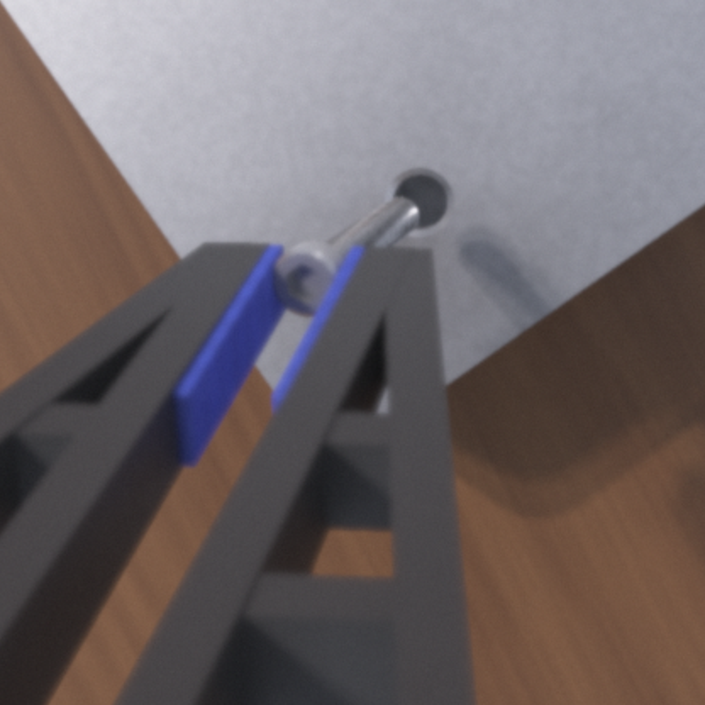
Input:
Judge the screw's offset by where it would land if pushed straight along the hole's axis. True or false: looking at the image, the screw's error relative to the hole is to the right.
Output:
False
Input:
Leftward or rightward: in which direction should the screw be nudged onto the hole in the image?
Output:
Rightward
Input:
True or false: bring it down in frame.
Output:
False
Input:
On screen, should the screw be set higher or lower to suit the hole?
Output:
higher
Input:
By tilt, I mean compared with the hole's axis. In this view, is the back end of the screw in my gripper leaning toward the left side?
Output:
Yes
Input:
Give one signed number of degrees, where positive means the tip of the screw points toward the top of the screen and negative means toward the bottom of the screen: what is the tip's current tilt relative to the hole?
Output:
10
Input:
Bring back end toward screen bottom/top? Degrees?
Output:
Toward screen top, 10°
